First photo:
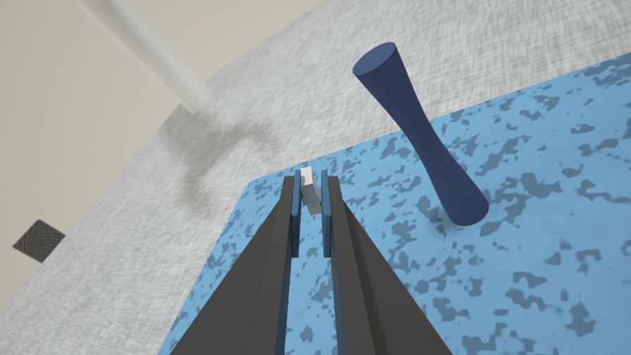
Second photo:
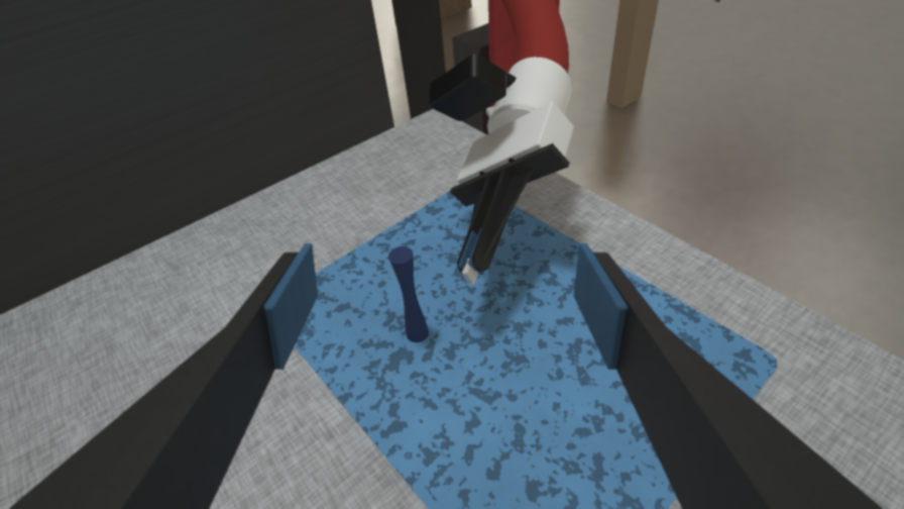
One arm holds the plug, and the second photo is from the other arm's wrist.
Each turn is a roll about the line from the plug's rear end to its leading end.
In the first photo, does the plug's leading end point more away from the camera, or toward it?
Away

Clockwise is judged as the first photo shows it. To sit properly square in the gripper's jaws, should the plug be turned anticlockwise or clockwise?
Clockwise
